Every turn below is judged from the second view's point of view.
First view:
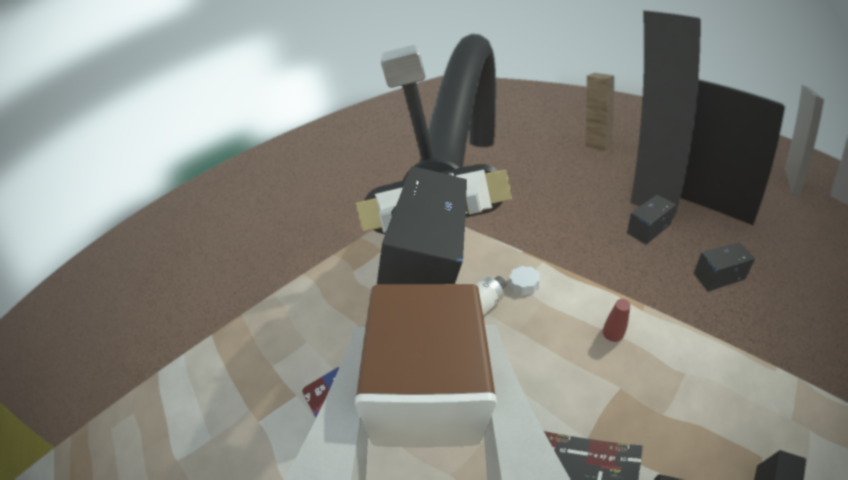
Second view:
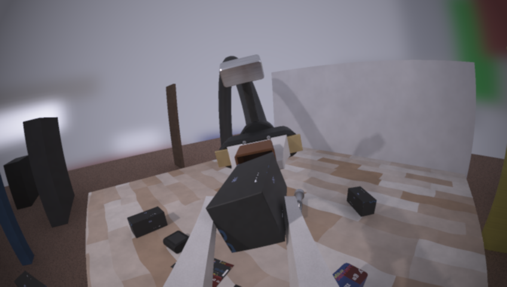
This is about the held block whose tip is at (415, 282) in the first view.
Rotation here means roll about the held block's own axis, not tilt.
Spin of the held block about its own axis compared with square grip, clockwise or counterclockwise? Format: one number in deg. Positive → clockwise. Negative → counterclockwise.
-23.7

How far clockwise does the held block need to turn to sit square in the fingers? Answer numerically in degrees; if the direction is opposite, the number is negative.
23.7
